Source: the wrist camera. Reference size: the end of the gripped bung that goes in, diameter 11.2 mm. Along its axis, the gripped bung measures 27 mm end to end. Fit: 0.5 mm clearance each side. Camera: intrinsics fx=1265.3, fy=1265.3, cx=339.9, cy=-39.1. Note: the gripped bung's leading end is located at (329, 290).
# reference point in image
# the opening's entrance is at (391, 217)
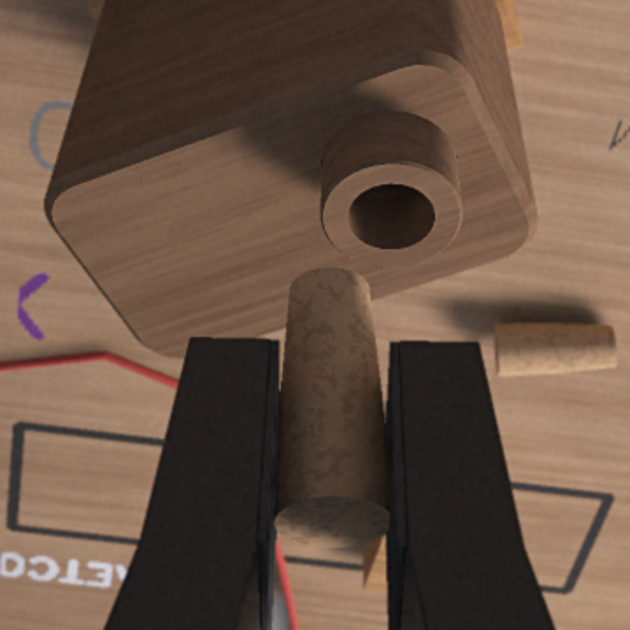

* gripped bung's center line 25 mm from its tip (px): (333, 502)
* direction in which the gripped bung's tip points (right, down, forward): [-0.02, -0.67, 0.74]
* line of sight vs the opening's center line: 42 degrees
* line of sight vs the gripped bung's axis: 57 degrees
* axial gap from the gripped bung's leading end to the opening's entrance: 25.4 mm
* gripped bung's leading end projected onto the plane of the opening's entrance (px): (331, 150)
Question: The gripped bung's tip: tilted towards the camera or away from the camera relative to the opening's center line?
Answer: towards
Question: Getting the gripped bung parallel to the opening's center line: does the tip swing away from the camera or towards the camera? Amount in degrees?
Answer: away, 12 degrees
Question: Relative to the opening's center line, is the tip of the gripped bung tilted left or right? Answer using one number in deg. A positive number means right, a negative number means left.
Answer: -1
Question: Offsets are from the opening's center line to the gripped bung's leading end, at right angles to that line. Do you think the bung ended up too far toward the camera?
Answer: Yes
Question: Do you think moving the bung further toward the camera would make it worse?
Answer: Yes
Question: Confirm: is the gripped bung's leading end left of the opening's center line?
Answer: yes
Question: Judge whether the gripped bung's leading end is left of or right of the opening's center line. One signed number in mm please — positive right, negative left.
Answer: -8.0
